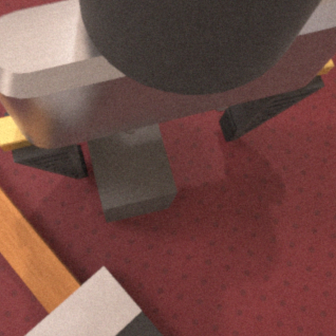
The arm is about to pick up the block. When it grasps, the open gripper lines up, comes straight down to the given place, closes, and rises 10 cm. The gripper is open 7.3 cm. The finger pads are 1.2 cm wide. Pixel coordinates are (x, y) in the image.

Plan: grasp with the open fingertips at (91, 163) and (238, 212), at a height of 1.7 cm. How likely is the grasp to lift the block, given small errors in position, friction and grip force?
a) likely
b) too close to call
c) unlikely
b
